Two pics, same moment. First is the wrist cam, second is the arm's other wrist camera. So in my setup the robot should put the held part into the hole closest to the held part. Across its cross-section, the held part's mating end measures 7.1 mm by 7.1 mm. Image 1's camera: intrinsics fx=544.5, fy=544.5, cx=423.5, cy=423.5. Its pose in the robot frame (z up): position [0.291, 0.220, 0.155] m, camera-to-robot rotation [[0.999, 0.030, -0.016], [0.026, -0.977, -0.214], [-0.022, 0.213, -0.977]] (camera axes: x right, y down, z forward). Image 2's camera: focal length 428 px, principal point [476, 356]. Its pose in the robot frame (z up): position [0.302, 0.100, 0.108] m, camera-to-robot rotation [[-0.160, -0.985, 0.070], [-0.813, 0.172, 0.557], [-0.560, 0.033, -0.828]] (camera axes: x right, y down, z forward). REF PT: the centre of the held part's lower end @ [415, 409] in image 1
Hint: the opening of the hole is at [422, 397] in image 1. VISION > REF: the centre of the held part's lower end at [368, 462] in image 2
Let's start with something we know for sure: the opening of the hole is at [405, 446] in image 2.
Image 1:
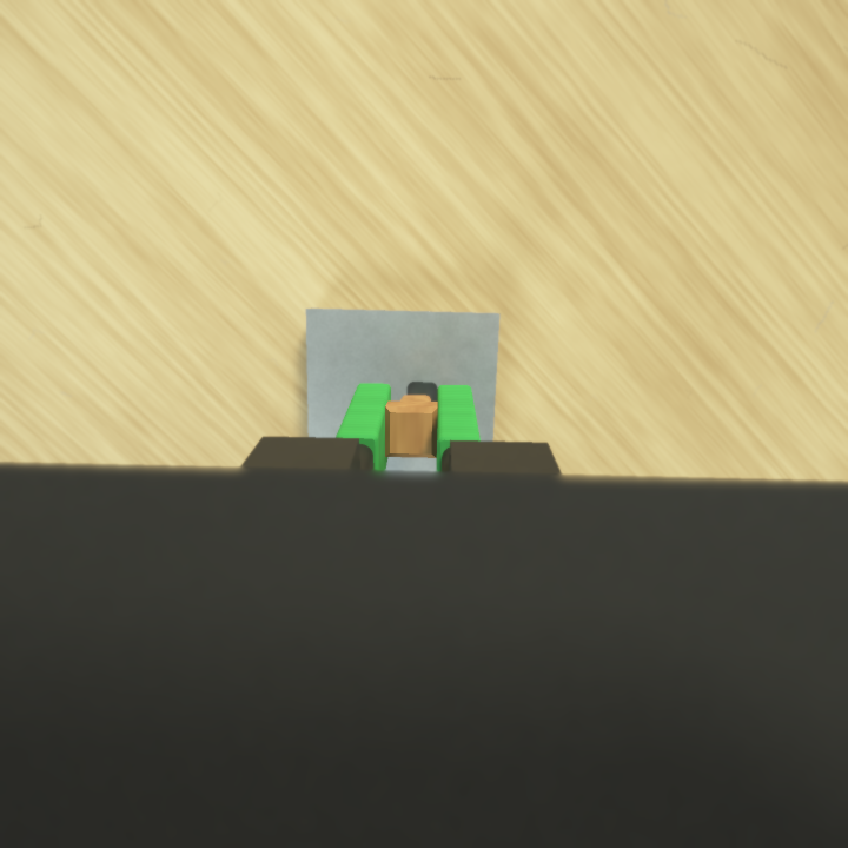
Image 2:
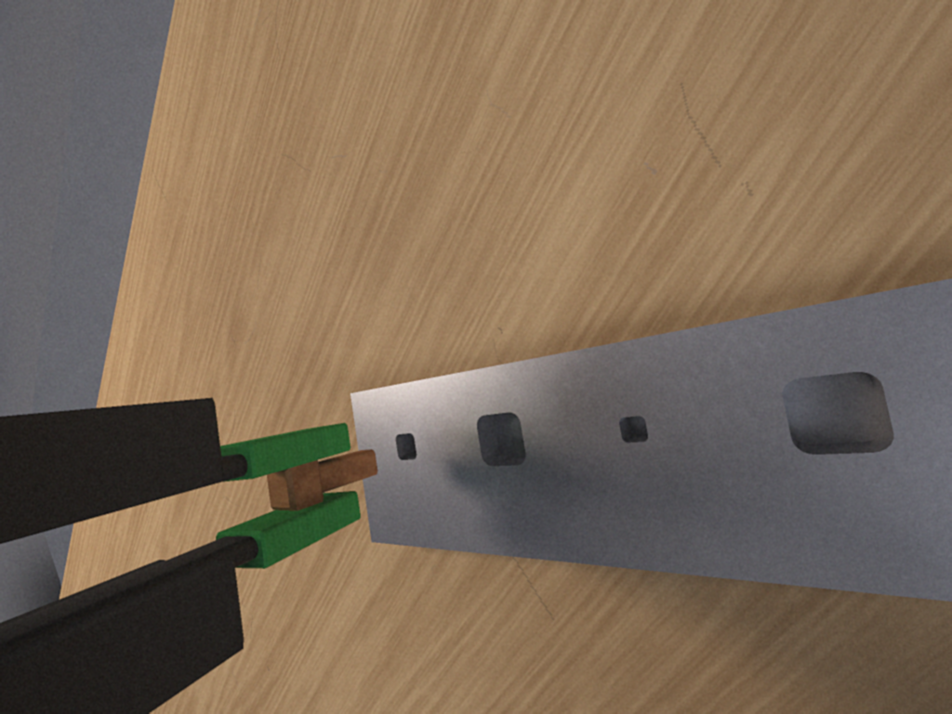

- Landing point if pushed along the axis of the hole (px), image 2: [407, 450]
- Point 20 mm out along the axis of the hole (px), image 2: [354, 462]
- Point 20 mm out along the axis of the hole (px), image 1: [419, 411]
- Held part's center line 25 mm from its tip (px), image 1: [411, 431]
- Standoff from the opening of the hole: 16 mm
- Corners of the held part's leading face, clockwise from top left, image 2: [358, 450], [375, 448], [379, 474], [362, 475]
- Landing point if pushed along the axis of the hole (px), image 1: [418, 398]
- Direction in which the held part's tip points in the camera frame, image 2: [0.57, -0.04, 0.82]
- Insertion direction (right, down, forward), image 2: [0.56, -0.03, 0.83]
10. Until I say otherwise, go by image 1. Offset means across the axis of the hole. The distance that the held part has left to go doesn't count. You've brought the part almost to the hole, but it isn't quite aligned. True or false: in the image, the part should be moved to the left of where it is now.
False
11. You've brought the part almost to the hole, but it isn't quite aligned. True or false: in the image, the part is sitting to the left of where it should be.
True
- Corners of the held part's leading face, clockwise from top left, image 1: [401, 394], [431, 395], [430, 424], [400, 424]
